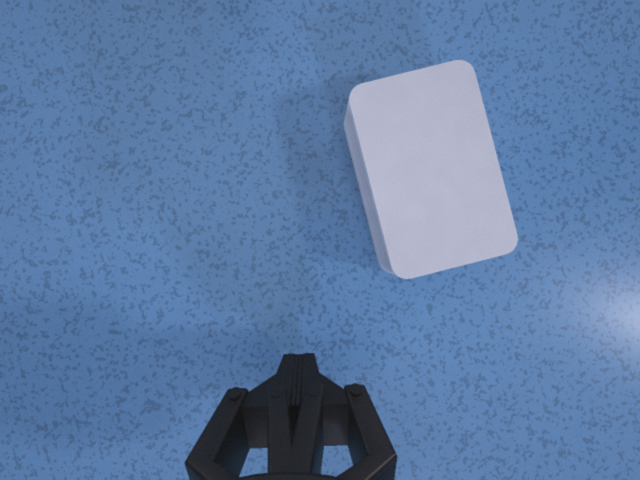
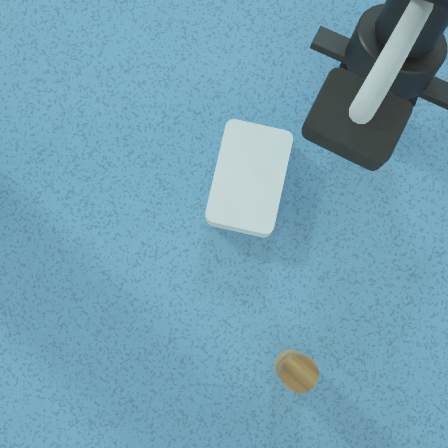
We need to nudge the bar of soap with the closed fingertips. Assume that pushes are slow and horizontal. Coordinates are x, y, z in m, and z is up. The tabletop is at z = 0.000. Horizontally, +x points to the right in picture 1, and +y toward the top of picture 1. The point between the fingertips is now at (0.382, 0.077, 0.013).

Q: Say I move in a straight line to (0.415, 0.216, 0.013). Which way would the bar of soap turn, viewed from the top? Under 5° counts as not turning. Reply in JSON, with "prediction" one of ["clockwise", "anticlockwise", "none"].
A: {"prediction": "clockwise"}
